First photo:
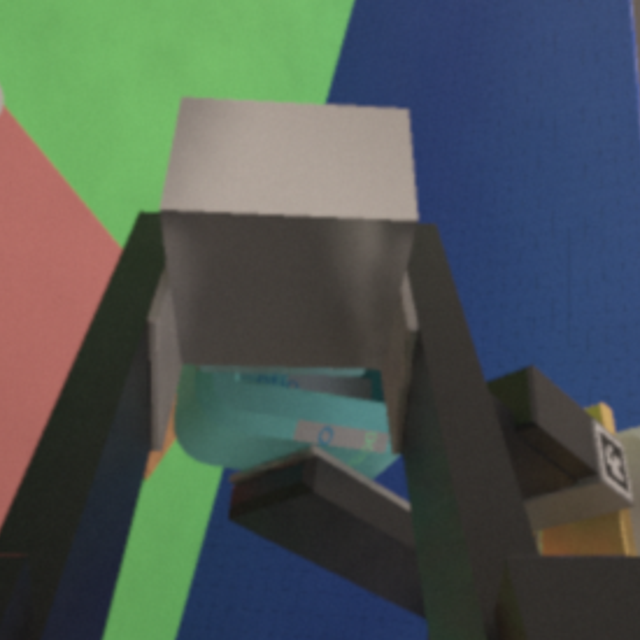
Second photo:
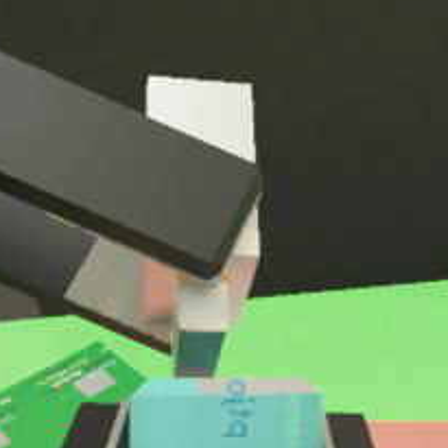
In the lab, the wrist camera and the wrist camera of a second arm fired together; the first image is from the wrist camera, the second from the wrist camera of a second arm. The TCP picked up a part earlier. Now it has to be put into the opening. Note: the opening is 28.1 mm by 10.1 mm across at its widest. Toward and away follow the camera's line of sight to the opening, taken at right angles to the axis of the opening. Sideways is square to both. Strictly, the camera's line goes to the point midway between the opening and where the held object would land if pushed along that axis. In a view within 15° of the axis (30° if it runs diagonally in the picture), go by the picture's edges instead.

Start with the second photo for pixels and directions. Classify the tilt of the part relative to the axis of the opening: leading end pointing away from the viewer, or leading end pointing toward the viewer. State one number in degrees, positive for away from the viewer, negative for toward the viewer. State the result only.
-17
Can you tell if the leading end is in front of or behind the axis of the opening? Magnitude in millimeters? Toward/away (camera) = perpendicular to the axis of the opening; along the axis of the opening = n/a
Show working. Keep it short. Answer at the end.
The second photo: leading end at (197,359), opening at (215,382)
The first photo: leading end at (283,353), opening at (324,362)
Let g be the gap along the axis, d the offset away from the second photo's camera, and s the offset to the right in the second photo
s ≈ -2.8 mm
In the second photo it looks 3.9 mm out along the axis: 1.0 g - 0.03 d = 3.9
In the first photo it looks -5.9 mm across the axis (right is positive): -0.88 d - 0.48 s = -5.9
Solving: g = 4.1 mm, d = 8.2 mm
Final answer: 8.2 mm behind
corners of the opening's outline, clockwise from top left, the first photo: (246,320), (398,349), (401,403), (241,376)
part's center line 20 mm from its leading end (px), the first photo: (287,283)
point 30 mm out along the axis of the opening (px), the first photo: (398,269)
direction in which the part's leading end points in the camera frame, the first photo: [-0.11, 0.67, 0.73]
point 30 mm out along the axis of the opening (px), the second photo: (213,195)
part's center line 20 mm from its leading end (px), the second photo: (196,254)
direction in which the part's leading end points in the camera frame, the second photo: [0.06, 0.93, -0.38]
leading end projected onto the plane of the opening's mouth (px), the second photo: (197,383)
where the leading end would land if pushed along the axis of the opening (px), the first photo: (275,365)
